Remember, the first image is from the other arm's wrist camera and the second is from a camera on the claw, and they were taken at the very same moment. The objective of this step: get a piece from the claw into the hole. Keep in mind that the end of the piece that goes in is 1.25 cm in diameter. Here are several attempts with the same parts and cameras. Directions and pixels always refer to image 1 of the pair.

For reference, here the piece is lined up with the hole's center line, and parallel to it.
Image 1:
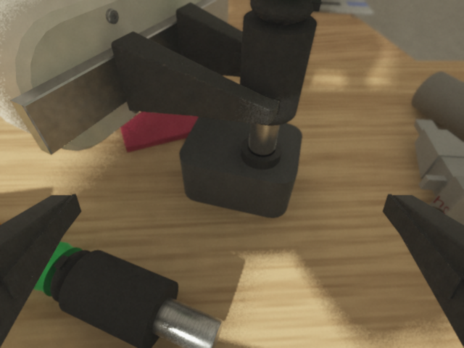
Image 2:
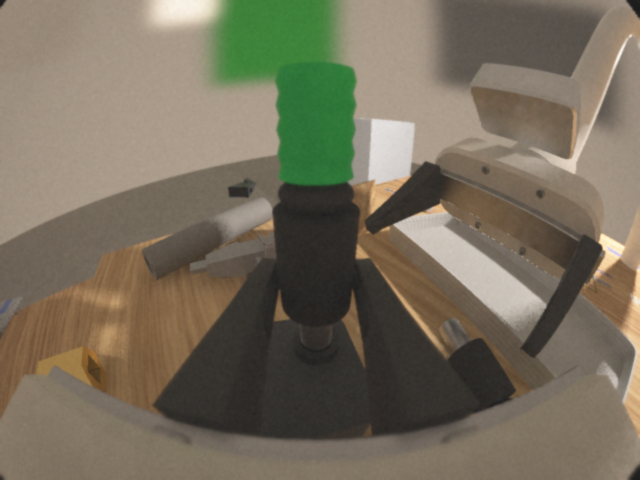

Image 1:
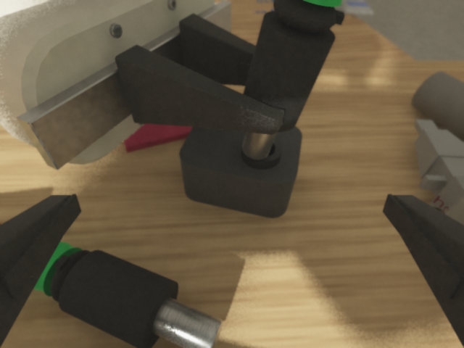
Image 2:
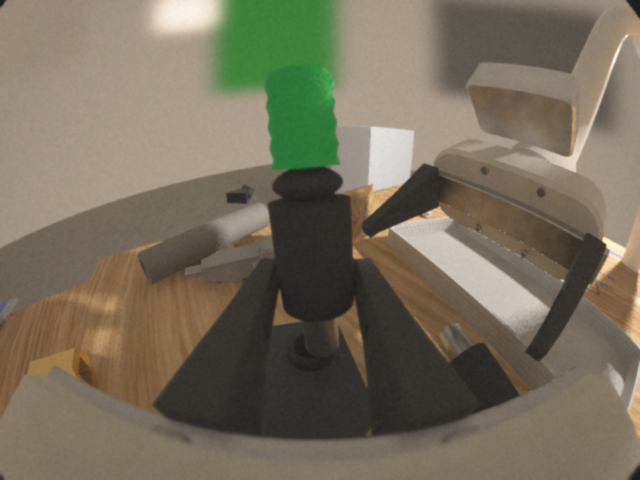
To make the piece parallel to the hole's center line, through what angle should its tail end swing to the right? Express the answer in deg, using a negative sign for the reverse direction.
-10
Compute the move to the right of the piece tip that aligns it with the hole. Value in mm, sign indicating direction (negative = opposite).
+2.8
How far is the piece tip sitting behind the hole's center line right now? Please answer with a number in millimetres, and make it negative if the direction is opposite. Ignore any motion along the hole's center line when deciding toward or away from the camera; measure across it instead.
-3.8
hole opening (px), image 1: (261, 147)
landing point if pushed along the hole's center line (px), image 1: (254, 152)

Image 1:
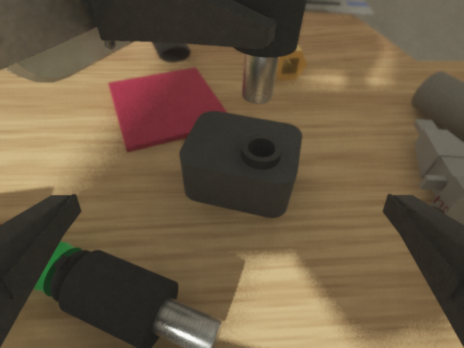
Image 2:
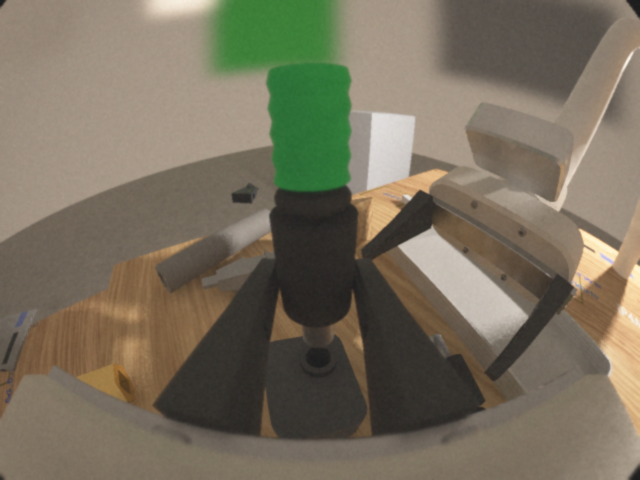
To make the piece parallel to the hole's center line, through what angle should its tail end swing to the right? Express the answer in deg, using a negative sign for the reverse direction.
0
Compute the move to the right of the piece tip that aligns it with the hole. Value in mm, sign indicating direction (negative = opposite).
+4.8
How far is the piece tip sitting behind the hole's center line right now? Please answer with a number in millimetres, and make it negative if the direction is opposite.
+1.9
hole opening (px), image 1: (261, 147)
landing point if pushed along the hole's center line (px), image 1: (251, 143)
